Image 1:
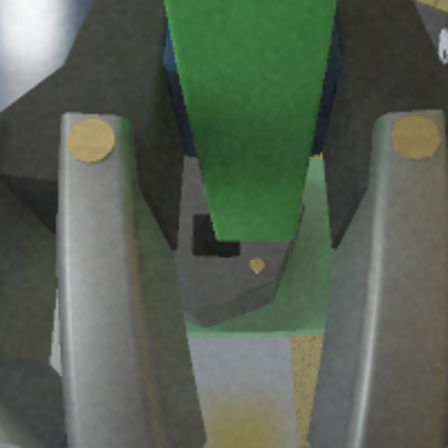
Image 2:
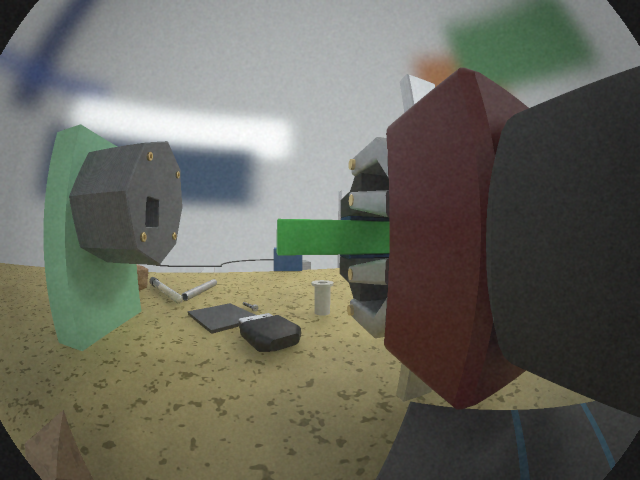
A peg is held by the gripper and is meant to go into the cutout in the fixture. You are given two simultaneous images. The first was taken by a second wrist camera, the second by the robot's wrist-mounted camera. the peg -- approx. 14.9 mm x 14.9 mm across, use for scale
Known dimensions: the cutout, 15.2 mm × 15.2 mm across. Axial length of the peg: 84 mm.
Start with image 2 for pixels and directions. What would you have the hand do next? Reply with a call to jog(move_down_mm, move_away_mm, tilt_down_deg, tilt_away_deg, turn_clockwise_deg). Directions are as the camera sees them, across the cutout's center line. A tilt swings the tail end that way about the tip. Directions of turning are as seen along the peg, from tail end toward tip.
jog(-11.2, 15.0, 0, 0, -1)
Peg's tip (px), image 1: [255, 206]
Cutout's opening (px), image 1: [217, 234]
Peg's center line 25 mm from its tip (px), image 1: [253, 150]
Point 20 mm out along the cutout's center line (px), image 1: [212, 215]
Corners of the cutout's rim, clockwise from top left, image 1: [194, 213], [240, 213], [241, 256], [192, 256]
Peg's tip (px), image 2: [277, 236]
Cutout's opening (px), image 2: [152, 212]
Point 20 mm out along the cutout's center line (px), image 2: [185, 212]
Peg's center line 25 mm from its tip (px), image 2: [333, 237]
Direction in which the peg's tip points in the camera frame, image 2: [-0.97, 0.00, -0.23]
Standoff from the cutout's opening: 67.8 mm
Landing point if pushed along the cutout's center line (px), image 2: [138, 235]
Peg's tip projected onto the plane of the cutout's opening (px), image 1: [255, 276]
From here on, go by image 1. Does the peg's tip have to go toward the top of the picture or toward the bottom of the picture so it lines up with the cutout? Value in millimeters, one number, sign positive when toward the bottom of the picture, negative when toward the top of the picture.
-14.3
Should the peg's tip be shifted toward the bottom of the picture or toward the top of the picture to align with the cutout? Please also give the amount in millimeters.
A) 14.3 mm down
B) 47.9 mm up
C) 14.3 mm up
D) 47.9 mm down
C
